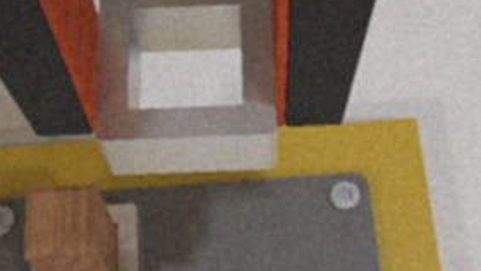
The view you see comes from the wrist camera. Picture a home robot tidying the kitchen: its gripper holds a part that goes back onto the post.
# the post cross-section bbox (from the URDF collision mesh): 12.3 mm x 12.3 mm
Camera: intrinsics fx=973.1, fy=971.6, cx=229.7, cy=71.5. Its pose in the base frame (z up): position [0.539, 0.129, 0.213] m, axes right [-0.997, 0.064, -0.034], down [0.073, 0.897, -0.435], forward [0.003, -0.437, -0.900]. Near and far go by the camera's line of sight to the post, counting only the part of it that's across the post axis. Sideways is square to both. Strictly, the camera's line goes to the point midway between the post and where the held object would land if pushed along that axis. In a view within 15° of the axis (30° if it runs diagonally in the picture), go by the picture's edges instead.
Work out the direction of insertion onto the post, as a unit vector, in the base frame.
[0.00, 0.00, -1.00]

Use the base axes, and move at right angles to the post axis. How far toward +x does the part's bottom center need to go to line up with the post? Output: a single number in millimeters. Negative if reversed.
26.2

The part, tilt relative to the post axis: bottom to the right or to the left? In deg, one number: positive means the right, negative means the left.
0.0

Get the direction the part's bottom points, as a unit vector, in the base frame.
[0.00, 0.00, -1.00]

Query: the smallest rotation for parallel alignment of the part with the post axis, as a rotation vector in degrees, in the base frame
[0, 0, 0]

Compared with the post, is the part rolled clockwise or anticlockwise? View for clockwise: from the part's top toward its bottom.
Clockwise

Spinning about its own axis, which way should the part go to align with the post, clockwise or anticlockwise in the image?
It should go anticlockwise.

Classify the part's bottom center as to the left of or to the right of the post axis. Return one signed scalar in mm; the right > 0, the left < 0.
24.5

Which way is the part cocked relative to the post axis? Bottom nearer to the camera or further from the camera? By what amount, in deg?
0.0°

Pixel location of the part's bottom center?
(191, 96)

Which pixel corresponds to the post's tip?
(59, 217)

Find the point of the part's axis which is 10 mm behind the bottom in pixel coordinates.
(185, 61)

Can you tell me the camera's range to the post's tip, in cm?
17.2 cm

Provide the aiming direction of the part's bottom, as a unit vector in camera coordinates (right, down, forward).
[0.03, 0.44, 0.90]

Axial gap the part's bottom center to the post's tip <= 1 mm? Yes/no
No

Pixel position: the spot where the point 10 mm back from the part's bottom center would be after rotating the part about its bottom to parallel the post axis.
(185, 61)
